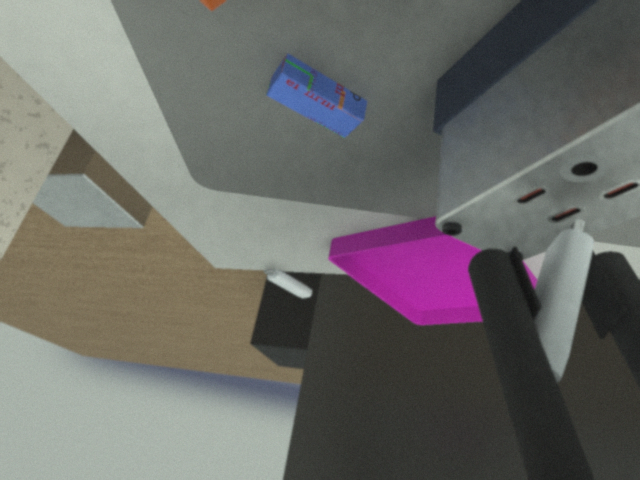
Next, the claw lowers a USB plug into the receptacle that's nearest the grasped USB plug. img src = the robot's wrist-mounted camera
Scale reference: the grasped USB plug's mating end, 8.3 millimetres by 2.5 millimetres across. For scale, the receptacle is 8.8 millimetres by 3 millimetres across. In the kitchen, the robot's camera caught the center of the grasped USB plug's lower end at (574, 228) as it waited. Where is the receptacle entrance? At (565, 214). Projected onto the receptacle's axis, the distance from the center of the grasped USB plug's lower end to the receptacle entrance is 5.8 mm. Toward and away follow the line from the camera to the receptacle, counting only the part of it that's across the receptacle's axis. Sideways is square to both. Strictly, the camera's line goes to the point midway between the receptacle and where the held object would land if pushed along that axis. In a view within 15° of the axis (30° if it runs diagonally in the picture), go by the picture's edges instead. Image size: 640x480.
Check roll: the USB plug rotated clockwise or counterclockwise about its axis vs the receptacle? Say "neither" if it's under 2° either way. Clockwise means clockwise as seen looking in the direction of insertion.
Counterclockwise

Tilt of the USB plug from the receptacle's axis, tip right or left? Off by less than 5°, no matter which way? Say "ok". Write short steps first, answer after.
Tip at (574, 228)
30 mm back along its center line: (551, 312)
If it were straight, that would be at (583, 332)
The difference has a component of 29.5 px left
At about 4.64 px/mm, that's 29.5 / 4.64 = 6.4 mm
Its tail end leans asin(6.4 / 30) = 12° that way, so its tip points right
Final answer: Right

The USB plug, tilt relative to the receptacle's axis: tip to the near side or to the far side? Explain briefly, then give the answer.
If it were straight, the USB plug would be seen about 60° from end-on
It's seen about 44° from end-on
Its tail end leans 60 - 44 = 16° to the near side, so its tip points to the far side
Final answer: Far side

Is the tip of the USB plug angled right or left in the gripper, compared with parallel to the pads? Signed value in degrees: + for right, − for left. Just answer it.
28

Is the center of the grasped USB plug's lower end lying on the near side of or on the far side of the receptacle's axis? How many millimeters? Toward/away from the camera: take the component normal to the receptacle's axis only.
1.8 mm to the near side

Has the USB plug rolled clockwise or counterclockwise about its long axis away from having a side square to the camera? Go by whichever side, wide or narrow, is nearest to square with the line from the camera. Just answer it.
Clockwise

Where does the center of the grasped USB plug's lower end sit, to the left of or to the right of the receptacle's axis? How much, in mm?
1.8 mm right
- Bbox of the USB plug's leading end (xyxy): [563, 218, 584, 237]
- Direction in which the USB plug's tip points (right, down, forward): [0.48, -0.69, 0.54]
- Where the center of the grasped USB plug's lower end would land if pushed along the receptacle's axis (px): (572, 210)
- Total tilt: 21°
